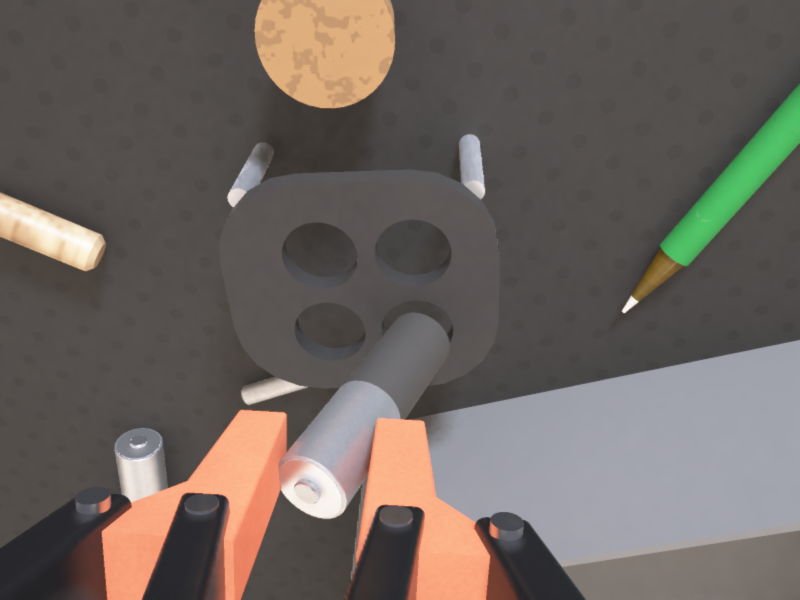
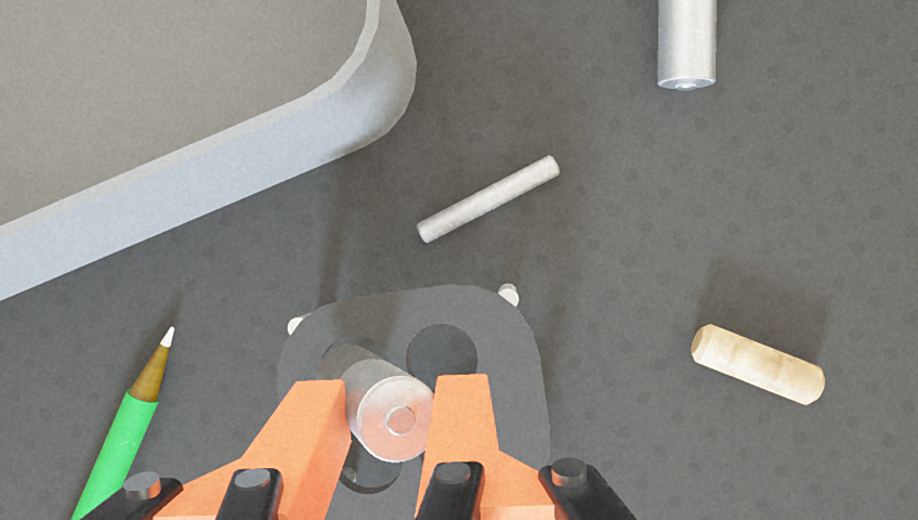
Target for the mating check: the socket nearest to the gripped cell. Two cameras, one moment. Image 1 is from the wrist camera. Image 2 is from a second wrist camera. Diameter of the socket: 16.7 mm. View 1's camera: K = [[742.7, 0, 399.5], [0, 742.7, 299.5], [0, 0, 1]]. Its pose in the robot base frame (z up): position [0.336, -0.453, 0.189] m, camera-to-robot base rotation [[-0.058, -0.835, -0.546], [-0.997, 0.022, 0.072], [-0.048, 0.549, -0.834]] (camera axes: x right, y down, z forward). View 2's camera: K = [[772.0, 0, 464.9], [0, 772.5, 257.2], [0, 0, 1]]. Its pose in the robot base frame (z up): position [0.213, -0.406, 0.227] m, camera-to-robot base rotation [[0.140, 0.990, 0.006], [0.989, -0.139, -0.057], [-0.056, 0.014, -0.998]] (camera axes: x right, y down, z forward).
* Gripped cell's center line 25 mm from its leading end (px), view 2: [369, 394]
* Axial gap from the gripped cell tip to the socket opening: 3.6 mm
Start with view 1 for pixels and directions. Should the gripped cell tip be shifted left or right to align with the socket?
Left
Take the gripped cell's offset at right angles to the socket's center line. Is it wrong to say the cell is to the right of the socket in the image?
No
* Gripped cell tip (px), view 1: [421, 339]
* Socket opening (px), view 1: [417, 330]
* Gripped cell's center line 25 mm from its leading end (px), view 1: [372, 404]
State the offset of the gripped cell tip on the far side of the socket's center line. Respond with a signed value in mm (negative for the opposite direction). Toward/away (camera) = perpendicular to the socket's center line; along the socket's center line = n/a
-0.3
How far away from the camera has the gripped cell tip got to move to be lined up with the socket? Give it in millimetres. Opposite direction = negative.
0.3
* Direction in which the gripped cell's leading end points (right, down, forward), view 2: [-0.32, 0.00, 0.95]
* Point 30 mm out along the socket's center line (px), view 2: [323, 396]
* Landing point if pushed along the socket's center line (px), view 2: [350, 372]
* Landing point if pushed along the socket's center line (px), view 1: [421, 329]
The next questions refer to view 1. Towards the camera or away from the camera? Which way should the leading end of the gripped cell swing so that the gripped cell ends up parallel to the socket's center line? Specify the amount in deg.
0.6° towards
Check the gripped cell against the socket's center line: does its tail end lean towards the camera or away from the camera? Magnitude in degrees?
0.6° towards
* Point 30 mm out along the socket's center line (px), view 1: [412, 419]
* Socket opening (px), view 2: [354, 371]
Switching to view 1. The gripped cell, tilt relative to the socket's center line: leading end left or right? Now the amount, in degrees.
21.7° right
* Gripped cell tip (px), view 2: [347, 375]
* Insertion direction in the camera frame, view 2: [0.06, -0.01, 1.00]
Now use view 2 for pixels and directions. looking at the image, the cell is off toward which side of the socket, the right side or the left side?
the left side
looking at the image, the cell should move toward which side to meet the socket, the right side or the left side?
the right side
